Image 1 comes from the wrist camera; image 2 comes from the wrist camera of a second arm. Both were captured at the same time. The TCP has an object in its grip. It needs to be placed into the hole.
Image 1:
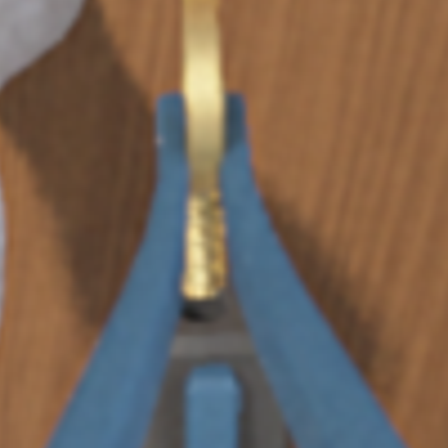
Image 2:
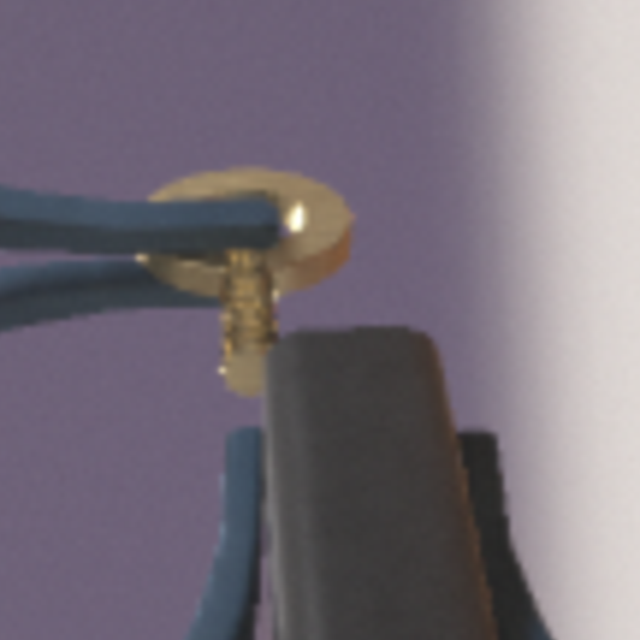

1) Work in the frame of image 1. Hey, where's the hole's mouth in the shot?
(200, 302)
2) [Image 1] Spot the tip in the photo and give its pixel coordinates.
(200, 282)
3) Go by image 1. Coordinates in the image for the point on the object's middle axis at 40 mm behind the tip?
(201, 24)
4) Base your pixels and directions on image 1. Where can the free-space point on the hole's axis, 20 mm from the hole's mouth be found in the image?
(200, 191)
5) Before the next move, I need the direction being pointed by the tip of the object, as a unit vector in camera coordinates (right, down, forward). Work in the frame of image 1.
[0.05, 0.83, 0.56]
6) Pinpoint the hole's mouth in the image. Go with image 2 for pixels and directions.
(350, 434)
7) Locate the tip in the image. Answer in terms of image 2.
(251, 373)
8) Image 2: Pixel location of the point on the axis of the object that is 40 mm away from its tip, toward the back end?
(242, 192)
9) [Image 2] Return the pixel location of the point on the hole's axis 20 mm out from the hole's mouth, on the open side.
(337, 327)
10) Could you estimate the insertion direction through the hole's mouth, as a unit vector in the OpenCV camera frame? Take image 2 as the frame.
[-0.02, 0.57, -0.82]
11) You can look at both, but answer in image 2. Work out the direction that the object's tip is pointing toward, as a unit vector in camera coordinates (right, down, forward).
[-0.02, 0.57, -0.82]
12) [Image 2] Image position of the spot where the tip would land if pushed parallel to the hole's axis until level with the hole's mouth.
(255, 439)
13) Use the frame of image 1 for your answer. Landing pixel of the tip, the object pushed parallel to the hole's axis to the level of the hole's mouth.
(200, 348)
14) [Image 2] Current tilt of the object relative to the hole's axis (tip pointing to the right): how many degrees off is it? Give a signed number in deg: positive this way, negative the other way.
0
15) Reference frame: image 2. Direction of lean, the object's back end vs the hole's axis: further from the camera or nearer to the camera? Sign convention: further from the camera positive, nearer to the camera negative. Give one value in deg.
0
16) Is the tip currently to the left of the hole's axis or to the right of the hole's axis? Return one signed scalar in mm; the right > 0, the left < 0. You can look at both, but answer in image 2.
-9
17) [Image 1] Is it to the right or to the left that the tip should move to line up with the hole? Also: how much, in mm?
0 mm
